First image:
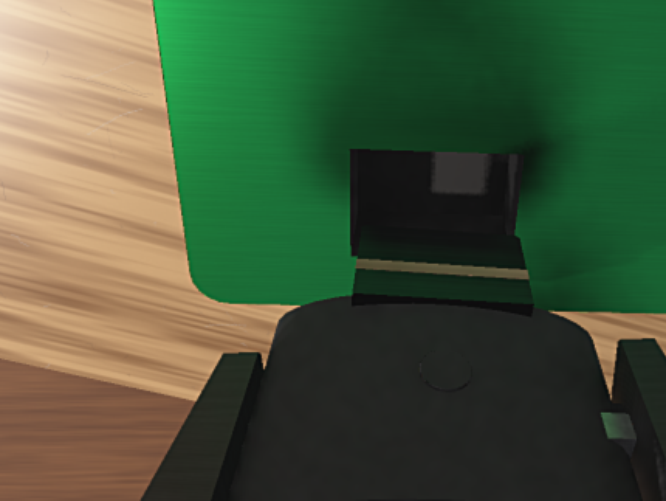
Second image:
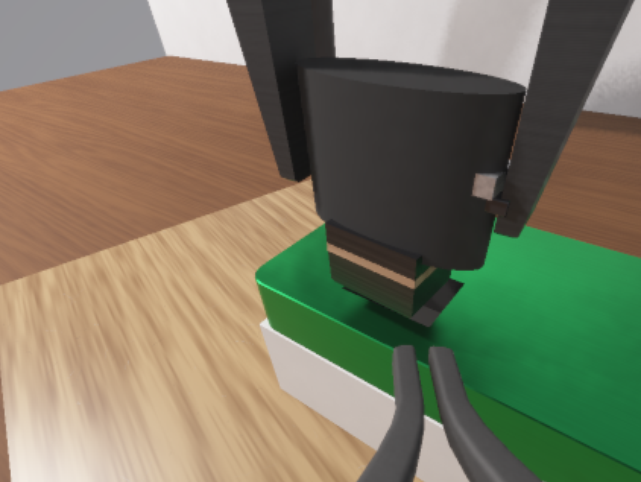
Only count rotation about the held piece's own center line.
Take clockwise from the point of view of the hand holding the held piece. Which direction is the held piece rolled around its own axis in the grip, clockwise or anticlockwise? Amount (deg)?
7 degrees clockwise
